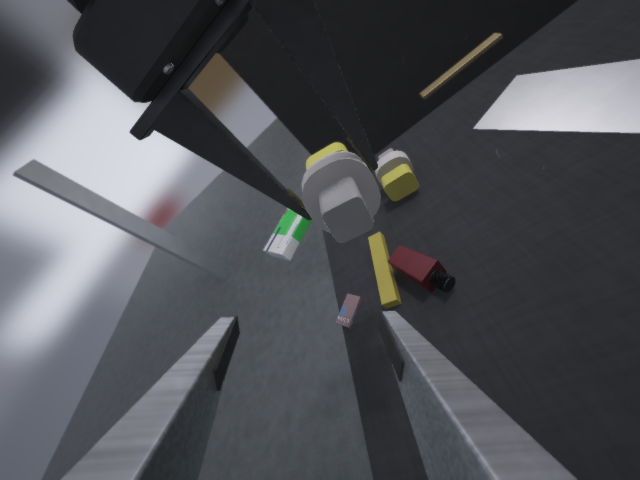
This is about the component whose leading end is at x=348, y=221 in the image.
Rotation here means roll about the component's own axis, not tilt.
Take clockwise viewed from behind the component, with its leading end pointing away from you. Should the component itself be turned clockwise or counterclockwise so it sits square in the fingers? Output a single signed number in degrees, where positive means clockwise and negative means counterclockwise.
11.0
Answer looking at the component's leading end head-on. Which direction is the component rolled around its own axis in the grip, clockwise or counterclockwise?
Clockwise
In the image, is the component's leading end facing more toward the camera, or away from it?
Toward
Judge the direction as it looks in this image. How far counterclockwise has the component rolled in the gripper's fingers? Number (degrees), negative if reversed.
-11.0
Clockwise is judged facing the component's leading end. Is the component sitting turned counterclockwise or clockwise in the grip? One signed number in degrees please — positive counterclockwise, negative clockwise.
-11.0
